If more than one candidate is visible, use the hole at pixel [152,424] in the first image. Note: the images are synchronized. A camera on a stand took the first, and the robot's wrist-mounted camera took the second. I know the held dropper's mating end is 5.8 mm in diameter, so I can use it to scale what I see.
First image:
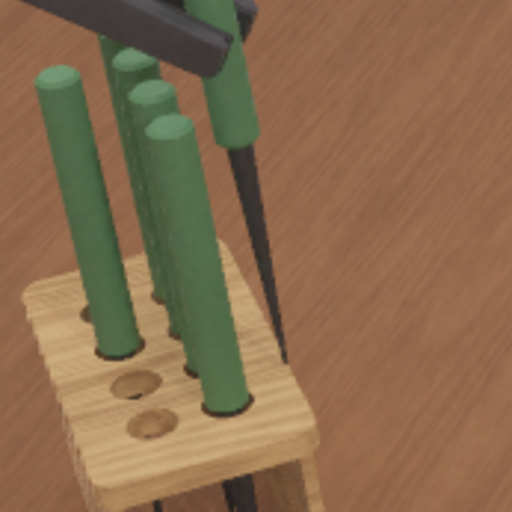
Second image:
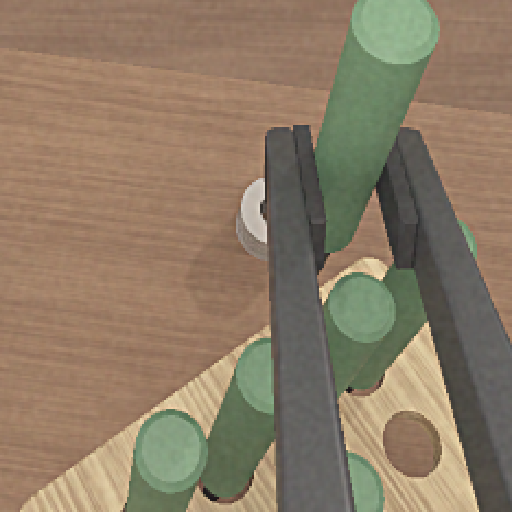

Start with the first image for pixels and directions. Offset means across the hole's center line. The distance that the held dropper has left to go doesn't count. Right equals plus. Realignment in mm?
-30.1 mm
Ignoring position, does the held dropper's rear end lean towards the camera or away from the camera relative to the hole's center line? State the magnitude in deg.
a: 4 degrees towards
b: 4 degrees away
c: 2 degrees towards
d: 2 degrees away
b
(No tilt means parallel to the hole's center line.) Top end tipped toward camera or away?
away
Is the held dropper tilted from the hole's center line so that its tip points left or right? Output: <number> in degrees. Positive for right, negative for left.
1
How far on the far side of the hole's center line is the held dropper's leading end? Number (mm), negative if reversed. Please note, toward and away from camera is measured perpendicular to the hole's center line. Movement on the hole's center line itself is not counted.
8.7
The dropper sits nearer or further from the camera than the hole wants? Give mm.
Further, 8.7 mm.
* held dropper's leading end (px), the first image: [285, 363]
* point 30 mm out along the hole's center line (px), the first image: [125, 306]
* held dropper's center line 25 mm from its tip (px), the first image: [264, 262]
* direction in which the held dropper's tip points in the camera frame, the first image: [0.10, 0.86, 0.51]
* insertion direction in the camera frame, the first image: [0.07, 0.82, 0.57]
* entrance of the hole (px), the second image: [412, 443]
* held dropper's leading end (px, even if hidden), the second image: [295, 309]
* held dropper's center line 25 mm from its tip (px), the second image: [308, 274]
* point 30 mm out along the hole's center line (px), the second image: [454, 406]
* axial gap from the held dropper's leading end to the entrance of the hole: 2.6 mm
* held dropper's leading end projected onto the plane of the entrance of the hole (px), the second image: [293, 313]
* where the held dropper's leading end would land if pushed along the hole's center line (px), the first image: [287, 373]
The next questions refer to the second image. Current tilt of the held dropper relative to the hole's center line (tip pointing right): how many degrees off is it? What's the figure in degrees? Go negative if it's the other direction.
4
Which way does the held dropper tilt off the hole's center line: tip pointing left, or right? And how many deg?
4 degrees right
